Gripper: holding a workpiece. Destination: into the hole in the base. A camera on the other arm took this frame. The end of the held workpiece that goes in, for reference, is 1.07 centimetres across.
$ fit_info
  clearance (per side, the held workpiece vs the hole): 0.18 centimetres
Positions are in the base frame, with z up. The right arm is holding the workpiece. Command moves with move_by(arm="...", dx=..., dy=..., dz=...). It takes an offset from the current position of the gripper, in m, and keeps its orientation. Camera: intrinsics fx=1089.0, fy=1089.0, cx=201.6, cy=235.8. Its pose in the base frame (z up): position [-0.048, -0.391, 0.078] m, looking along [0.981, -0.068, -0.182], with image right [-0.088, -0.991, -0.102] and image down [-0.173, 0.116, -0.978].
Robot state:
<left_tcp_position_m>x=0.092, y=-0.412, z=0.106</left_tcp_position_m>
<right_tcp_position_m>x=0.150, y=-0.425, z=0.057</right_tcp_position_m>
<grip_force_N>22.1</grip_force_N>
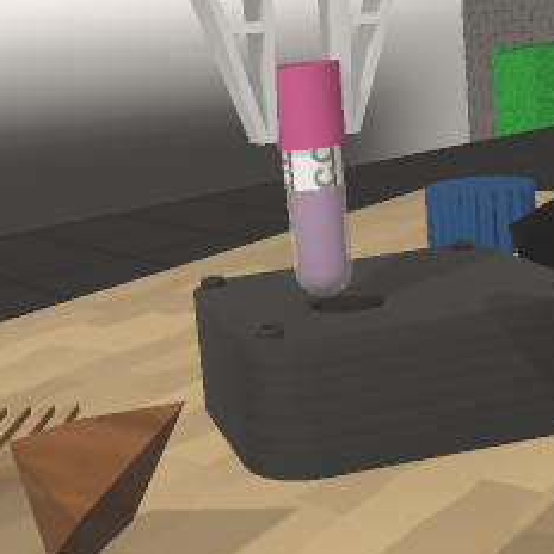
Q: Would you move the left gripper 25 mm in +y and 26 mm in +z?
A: move_by(arm="left", dx=0.000, dy=0.025, dz=0.026)
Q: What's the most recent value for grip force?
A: 22.1 N
